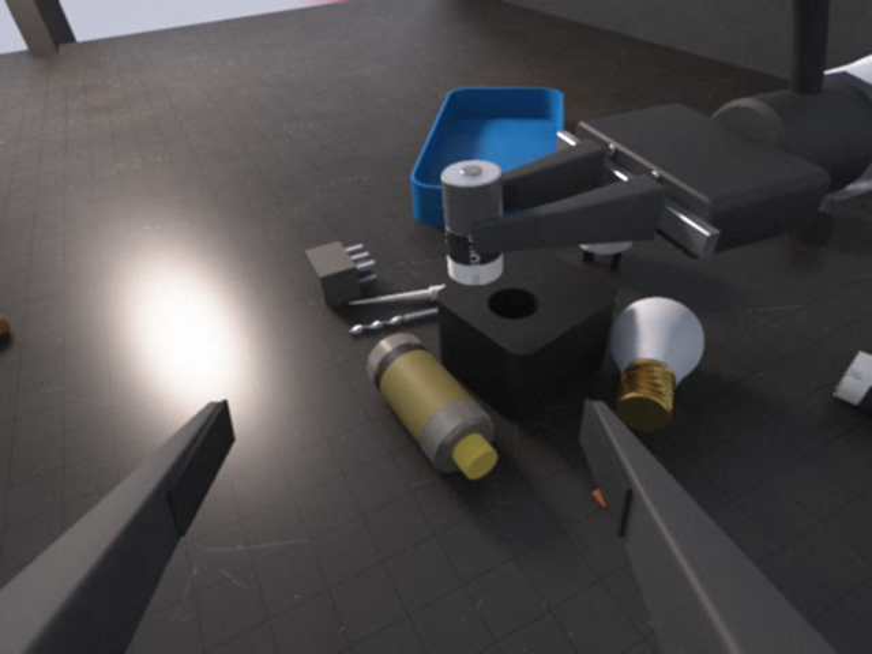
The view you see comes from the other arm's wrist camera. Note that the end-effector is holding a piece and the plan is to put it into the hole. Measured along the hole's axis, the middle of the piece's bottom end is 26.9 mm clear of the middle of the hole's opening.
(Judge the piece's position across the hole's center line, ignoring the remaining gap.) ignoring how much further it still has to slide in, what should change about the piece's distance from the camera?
make it farther

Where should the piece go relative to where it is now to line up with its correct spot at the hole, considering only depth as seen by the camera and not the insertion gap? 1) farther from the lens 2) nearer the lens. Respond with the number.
1

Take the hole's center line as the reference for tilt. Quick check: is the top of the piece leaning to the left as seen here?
Yes.

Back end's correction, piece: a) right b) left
a

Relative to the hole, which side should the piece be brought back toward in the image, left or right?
Right

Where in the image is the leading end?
(475, 270)

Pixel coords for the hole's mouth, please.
(513, 303)

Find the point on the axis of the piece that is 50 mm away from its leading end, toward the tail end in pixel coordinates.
(471, 172)

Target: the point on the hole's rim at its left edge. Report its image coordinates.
(487, 302)

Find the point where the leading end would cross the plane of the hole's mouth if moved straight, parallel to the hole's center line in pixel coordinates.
(475, 313)

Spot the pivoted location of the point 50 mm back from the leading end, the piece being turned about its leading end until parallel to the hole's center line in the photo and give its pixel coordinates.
(475, 172)
